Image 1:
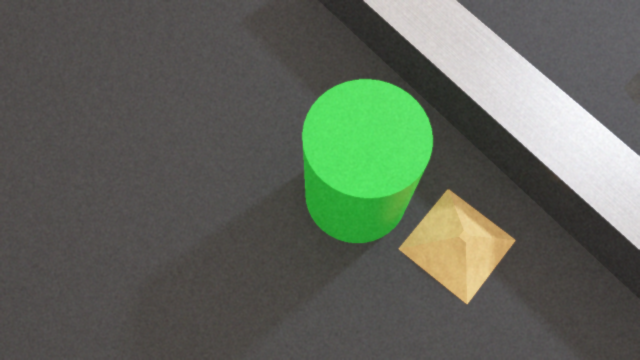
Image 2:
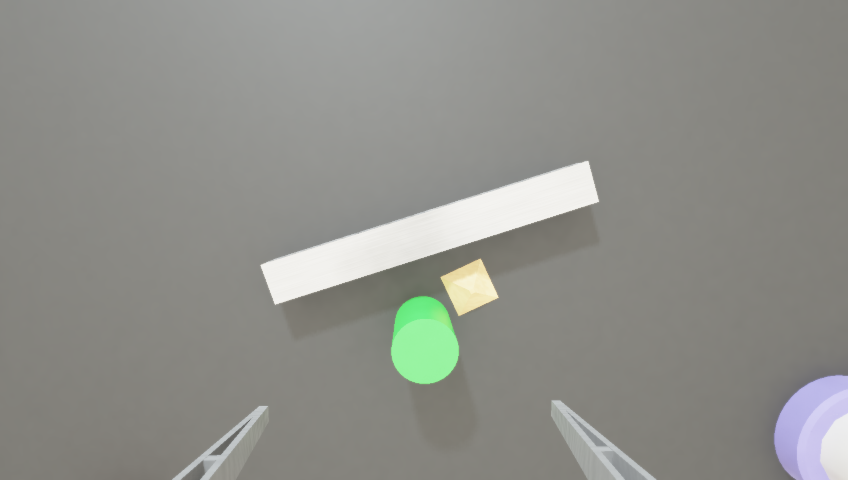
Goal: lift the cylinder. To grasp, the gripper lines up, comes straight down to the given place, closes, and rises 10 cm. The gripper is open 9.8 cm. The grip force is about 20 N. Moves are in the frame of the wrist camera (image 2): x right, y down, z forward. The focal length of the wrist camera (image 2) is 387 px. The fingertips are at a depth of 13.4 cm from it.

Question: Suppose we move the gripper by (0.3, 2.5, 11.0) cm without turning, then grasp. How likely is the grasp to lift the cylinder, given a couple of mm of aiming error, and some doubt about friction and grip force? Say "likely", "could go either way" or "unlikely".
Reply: unlikely
